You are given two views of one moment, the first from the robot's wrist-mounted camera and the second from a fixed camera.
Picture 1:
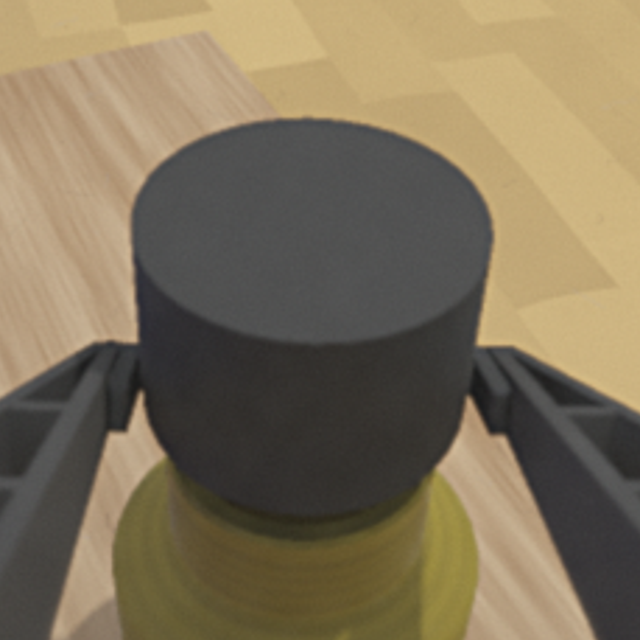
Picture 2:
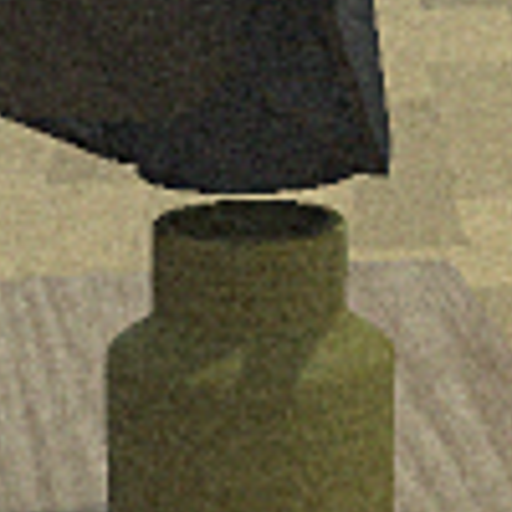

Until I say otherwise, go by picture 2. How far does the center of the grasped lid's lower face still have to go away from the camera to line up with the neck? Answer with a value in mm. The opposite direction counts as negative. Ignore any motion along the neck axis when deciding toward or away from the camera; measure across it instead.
0.3
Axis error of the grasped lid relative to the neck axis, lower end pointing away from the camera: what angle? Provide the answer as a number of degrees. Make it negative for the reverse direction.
0
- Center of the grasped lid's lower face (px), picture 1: (304, 389)
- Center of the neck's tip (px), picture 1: (301, 437)
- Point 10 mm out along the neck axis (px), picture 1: (304, 378)
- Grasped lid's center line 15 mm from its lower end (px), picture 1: (309, 291)
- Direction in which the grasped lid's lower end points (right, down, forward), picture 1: [-0.03, 0.81, 0.59]
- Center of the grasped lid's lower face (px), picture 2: (247, 170)
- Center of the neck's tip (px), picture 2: (248, 220)
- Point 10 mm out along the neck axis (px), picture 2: (248, 160)
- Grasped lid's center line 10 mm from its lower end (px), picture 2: (247, 110)
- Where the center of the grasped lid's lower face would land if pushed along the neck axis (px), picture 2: (248, 220)
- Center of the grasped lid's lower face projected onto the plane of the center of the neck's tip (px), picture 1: (301, 439)
